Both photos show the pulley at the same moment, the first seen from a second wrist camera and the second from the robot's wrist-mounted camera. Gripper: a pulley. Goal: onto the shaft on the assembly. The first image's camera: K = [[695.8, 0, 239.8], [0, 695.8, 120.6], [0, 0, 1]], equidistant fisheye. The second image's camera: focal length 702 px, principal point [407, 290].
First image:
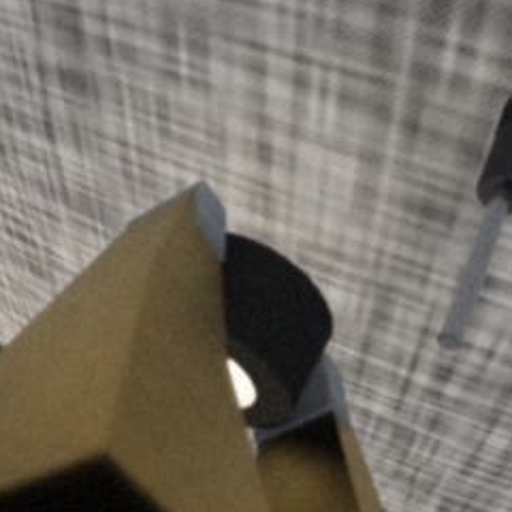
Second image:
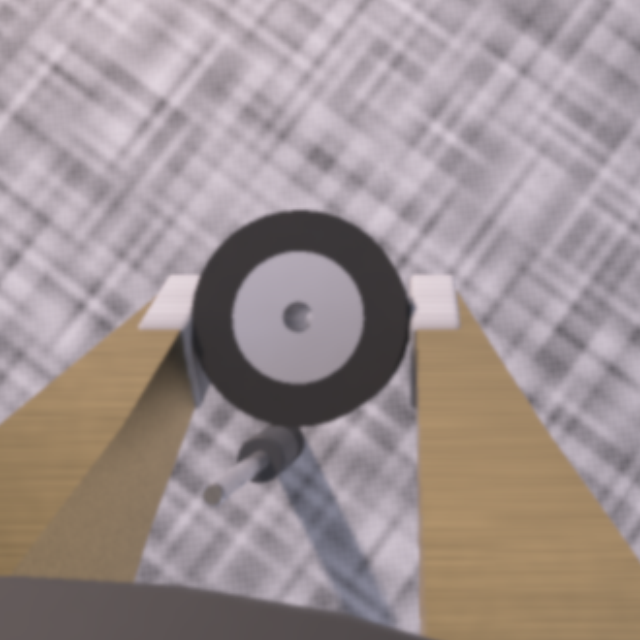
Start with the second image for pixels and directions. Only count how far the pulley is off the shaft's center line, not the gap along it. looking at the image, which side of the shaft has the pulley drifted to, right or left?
right

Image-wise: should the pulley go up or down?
Down

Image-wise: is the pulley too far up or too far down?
Too far up

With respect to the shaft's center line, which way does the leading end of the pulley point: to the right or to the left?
Right
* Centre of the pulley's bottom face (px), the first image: [249, 293]
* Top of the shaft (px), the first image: [448, 344]
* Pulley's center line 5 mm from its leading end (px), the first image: [235, 316]
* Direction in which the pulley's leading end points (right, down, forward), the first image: [0.45, -0.58, 0.68]
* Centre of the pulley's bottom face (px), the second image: [318, 321]
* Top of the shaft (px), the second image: [212, 495]
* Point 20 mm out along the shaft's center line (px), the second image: [171, 525]
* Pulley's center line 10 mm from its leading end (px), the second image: [306, 319]
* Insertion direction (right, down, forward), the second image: [0.00, 0.08, 1.00]
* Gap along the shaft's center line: 2.8 mm
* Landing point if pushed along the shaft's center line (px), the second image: [320, 322]
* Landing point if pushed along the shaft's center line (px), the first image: [257, 282]
